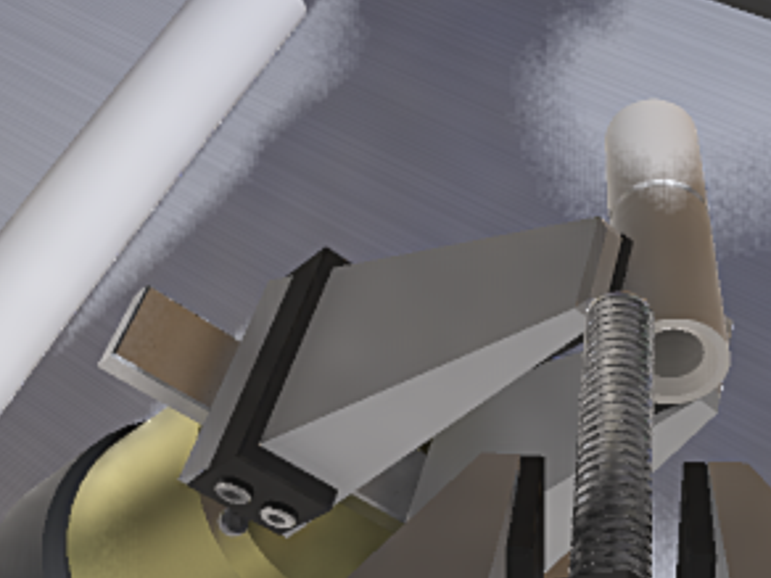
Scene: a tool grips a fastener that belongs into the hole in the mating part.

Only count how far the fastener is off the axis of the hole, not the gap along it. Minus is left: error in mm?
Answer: -6 mm
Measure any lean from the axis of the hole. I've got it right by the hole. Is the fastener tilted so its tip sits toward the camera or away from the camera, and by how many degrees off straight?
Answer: Tip toward the camera, 2°
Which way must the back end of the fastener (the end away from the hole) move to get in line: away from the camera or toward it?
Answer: Toward it
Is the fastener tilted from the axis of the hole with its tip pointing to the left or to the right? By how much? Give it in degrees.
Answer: Right, 4°
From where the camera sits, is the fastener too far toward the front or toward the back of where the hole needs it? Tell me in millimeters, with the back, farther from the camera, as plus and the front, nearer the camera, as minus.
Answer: -17 mm
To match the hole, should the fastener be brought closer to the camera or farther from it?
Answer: Farther
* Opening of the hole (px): (672, 362)
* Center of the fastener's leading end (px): (619, 315)
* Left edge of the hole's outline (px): (640, 365)
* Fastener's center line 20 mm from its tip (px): (614, 445)
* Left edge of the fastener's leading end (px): (586, 316)
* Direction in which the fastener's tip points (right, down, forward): [0.03, -0.71, 0.71]
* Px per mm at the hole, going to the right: 7.8
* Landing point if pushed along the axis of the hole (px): (616, 259)
